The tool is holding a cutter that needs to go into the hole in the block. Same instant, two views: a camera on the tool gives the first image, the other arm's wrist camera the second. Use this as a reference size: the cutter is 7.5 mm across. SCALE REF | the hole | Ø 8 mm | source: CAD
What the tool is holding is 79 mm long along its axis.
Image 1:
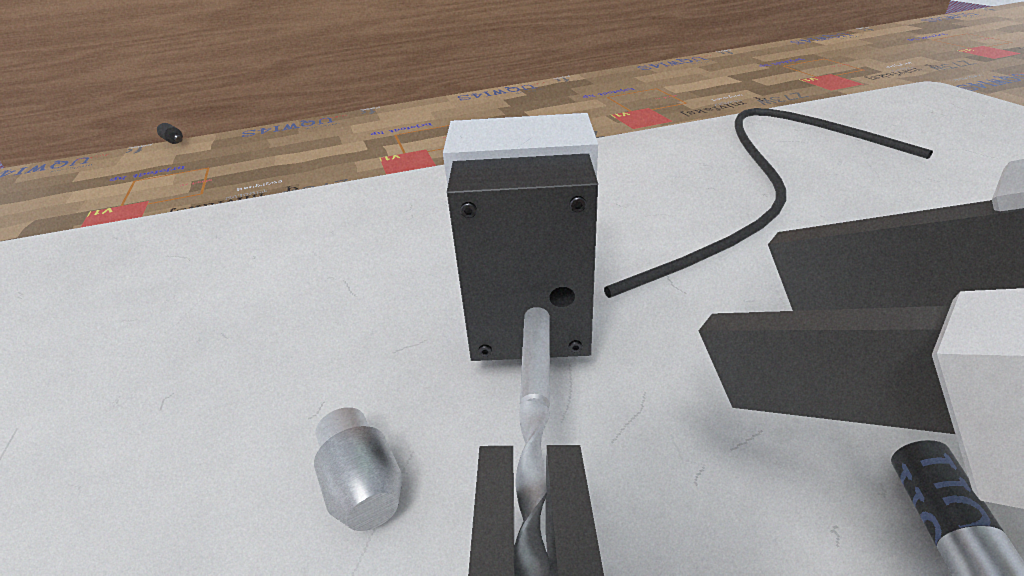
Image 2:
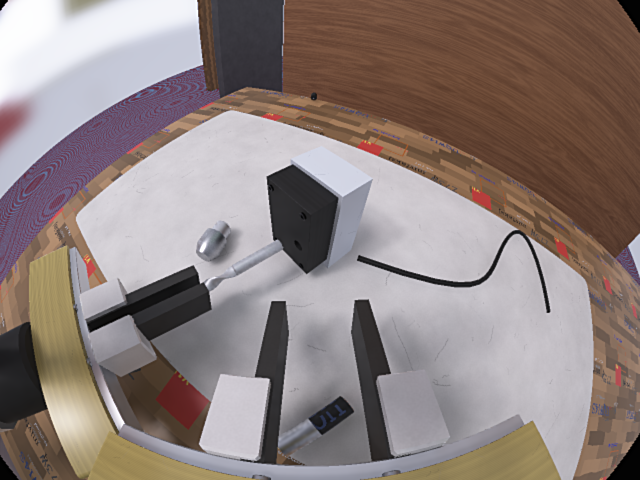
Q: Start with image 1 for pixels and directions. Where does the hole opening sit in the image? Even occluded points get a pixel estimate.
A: (562, 297)
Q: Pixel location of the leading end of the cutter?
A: (536, 315)
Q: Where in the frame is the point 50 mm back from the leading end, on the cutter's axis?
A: (533, 455)
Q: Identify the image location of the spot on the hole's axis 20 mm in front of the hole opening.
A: (567, 340)
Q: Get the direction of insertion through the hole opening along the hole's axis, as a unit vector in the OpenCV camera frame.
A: [-0.01, -0.60, 0.80]
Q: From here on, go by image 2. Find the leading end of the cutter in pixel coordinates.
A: (280, 244)
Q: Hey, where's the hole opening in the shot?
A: (298, 245)
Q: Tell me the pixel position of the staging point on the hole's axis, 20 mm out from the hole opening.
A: (273, 261)
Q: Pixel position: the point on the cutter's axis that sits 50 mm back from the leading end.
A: (214, 282)
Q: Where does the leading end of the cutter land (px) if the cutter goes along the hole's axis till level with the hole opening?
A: (290, 238)
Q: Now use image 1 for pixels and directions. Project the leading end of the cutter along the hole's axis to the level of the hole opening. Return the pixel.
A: (535, 299)
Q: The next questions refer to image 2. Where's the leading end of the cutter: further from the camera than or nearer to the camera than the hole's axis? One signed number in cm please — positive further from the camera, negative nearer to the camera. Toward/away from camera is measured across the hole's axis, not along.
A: 0.4
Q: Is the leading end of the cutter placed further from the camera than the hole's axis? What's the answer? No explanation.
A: Yes
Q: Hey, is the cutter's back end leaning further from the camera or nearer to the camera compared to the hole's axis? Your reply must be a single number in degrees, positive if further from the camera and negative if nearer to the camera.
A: 1
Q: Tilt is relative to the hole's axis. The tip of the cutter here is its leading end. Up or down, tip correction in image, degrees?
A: Up 3°
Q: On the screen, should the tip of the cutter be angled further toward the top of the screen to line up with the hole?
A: Yes
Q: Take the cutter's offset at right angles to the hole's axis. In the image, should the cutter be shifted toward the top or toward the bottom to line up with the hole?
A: Toward the bottom
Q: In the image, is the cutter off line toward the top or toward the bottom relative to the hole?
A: Toward the top
